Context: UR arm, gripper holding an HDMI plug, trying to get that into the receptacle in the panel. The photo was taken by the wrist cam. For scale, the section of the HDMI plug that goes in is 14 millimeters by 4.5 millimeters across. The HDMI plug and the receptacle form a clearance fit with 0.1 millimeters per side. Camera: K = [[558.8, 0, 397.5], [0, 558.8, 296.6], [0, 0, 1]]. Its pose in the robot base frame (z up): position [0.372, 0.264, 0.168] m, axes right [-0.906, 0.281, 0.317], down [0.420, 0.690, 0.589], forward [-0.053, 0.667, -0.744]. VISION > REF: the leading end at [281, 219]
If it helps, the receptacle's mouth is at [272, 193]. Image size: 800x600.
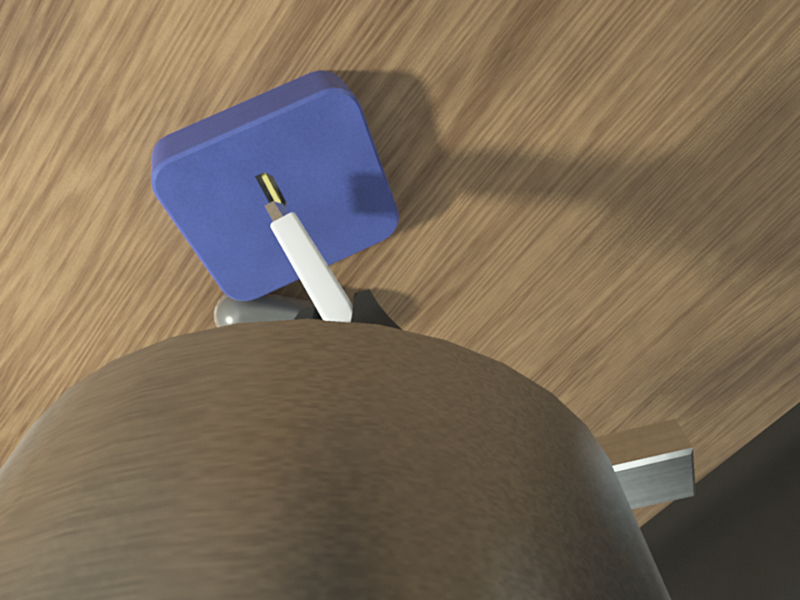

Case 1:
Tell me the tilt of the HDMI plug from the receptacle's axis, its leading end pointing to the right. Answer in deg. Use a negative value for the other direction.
-8

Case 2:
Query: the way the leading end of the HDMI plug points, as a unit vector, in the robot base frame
[0.11, -0.17, -0.98]

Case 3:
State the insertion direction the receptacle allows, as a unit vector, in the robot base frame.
[0.00, 0.00, -1.00]

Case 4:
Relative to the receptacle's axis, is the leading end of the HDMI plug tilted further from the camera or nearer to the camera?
Nearer

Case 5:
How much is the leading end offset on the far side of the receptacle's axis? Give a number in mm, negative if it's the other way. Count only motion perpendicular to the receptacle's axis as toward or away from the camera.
0.0

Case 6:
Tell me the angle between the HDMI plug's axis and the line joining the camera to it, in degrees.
40 deg

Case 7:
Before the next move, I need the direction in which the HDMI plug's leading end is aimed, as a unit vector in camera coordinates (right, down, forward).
[-0.46, -0.65, 0.61]

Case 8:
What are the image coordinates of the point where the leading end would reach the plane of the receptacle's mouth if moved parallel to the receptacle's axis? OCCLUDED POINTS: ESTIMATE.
[272, 193]

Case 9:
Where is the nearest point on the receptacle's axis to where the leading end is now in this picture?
[281, 219]
